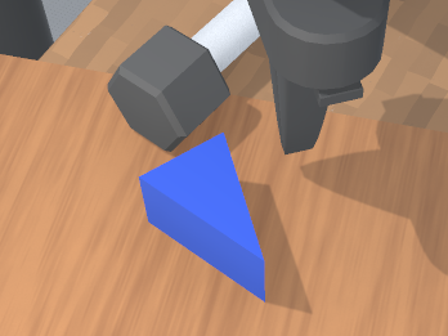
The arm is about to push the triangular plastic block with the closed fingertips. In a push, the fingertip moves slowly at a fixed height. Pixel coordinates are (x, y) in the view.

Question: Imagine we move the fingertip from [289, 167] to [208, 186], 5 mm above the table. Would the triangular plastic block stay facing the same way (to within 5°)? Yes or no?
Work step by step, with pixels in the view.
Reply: In the view, it goes mostly left.
The center of mass is at [210, 211]. Projected to the push's height, it's at [212, 227].
The push's line passes above the center of mass.
Pushing left, above the center of mass, turns it counterclockwise.
Answer: No
